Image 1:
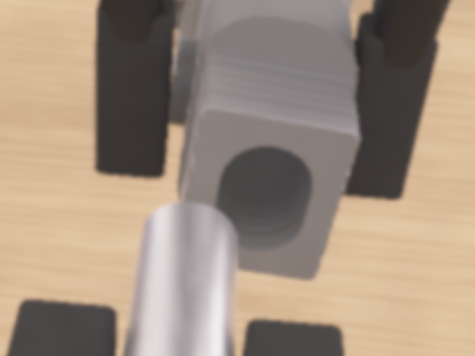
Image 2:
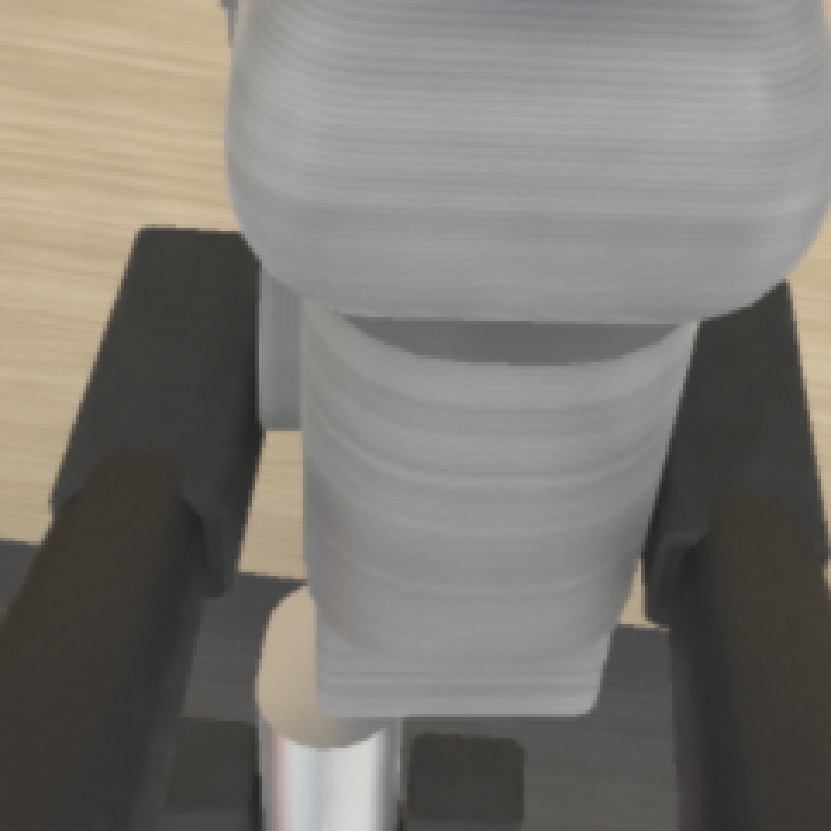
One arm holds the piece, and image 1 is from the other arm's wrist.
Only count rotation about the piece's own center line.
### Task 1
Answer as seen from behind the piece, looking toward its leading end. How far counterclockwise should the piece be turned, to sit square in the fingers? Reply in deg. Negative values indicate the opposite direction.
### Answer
-5
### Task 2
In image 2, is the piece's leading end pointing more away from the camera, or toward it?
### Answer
away
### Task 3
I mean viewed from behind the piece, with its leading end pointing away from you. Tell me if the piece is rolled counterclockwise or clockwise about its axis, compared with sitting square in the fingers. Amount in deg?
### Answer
counterclockwise, 5 degrees
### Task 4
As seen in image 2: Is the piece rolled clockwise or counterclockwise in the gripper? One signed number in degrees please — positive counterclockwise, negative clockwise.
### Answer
+5
